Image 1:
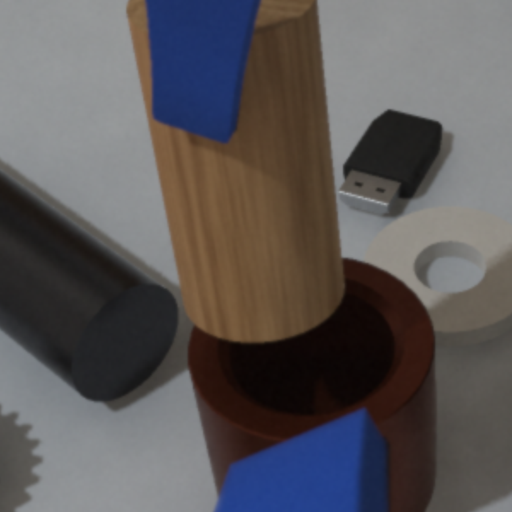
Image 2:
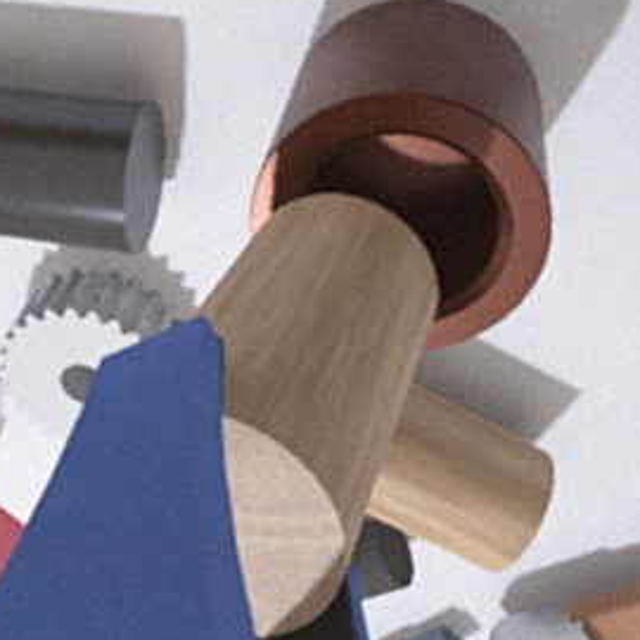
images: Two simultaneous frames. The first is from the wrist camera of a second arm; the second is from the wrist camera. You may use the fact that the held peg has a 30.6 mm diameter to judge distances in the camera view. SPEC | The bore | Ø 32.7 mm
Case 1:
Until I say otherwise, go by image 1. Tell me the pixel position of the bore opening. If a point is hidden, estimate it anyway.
(311, 342)

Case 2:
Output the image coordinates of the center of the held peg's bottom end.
(264, 291)

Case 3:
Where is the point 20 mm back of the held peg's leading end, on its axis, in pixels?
(251, 202)

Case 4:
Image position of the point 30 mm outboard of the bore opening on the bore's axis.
(298, 231)

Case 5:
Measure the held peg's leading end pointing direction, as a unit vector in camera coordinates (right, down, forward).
[0.05, 0.76, 0.65]

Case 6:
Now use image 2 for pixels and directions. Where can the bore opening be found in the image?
(396, 233)

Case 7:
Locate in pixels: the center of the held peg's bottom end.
(338, 286)

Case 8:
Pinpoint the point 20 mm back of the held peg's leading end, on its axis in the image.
(303, 349)

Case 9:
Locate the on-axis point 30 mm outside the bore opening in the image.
(380, 344)

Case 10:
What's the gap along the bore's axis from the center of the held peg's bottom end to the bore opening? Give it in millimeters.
11.9 mm

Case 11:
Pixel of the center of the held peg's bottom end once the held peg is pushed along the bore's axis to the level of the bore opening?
(346, 246)

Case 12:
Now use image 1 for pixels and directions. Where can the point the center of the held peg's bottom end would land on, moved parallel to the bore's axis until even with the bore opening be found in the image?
(270, 333)

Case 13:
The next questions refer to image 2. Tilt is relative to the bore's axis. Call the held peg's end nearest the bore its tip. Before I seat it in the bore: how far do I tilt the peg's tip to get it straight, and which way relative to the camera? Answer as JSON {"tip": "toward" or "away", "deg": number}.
{"tip": "toward", "deg": 6}

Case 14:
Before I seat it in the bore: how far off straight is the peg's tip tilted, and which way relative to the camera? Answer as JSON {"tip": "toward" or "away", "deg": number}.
{"tip": "away", "deg": 6}

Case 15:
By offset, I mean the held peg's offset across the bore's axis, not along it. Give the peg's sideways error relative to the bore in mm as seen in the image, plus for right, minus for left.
-7.6 mm

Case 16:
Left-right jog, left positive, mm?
-7.6 mm

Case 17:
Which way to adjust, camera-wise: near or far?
Near.

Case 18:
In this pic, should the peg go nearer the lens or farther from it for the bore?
Nearer

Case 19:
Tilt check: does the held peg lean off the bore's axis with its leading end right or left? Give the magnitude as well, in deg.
8 deg right

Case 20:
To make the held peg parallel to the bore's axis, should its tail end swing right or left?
Right

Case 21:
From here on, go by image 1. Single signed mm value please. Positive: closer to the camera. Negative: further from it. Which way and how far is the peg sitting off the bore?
-3.8

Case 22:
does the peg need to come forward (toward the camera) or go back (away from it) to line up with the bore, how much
forward, 3.8 mm
